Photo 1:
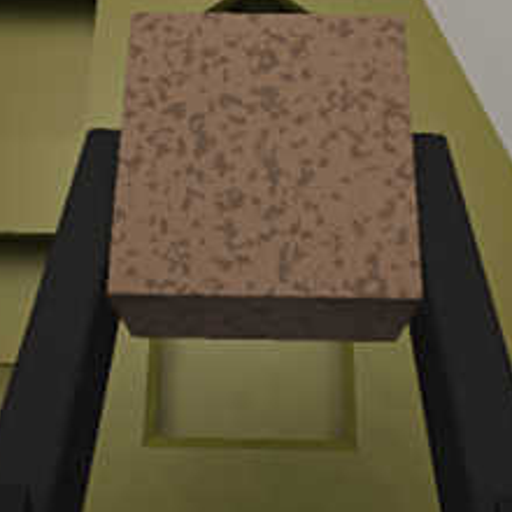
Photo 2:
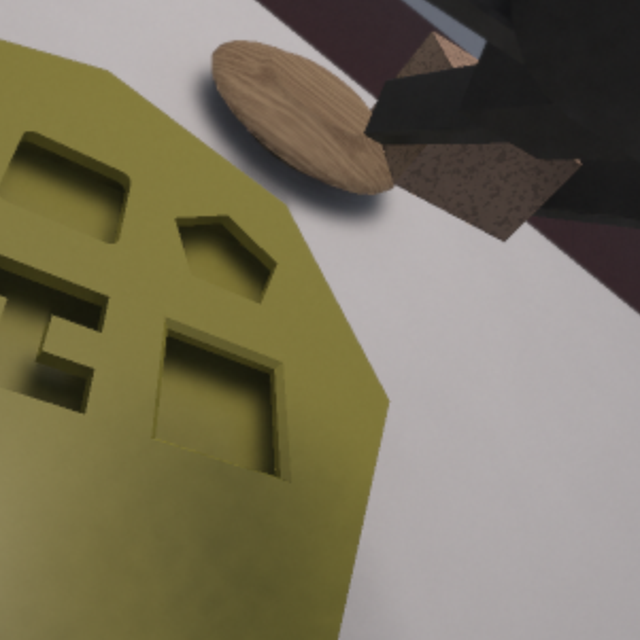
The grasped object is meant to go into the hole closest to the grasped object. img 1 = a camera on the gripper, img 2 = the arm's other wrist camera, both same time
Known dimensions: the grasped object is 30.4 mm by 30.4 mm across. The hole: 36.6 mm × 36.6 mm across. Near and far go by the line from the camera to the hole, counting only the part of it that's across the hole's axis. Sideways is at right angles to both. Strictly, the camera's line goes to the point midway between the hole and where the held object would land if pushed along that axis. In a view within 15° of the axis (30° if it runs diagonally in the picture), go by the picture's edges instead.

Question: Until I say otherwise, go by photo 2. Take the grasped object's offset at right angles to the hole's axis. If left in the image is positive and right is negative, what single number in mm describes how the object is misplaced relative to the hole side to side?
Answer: -2 mm
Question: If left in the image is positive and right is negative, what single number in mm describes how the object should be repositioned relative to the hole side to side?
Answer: +2 mm
